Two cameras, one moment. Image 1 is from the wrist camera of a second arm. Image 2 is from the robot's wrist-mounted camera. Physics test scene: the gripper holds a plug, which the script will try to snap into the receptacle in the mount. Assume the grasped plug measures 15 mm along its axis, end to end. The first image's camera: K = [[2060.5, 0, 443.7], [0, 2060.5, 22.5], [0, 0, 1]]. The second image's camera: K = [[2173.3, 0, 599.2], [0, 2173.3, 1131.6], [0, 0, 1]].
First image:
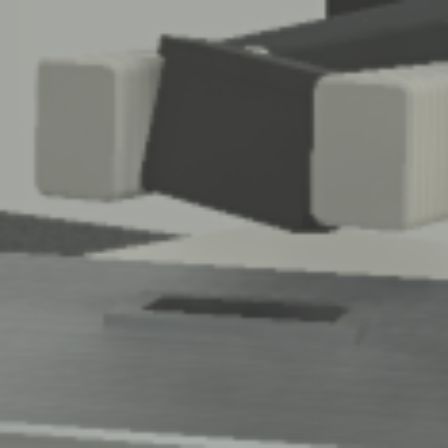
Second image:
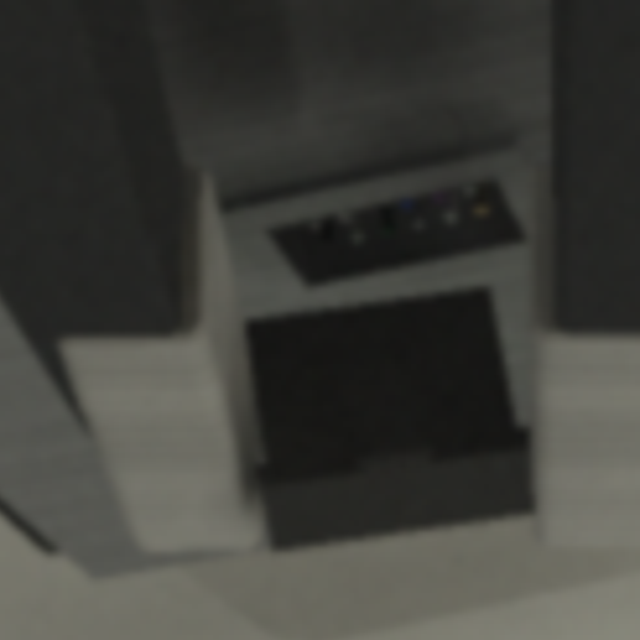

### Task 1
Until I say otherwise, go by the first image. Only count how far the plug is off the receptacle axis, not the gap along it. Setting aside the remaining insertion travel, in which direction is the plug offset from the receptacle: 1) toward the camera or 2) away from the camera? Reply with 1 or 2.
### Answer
2
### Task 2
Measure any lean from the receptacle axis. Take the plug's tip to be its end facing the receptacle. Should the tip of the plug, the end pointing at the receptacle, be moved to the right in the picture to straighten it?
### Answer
Yes
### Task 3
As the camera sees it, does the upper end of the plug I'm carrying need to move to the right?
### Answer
No
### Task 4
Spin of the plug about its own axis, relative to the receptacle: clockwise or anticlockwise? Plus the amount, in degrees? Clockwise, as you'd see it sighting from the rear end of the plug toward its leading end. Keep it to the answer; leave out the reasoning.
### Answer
clockwise, 18 degrees
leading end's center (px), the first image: (237, 210)
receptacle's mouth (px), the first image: (246, 309)
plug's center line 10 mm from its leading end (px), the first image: (259, 106)
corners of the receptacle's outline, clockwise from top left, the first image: (139, 310), (163, 295), (351, 307), (334, 322)
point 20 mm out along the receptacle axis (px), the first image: (253, 94)
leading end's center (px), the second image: (370, 333)
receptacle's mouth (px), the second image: (397, 235)
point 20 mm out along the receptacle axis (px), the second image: (399, 476)
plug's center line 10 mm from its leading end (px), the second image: (390, 447)
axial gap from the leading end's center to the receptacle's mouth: 8.9 mm
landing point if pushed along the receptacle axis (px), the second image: (370, 227)
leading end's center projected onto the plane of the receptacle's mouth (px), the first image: (234, 305)
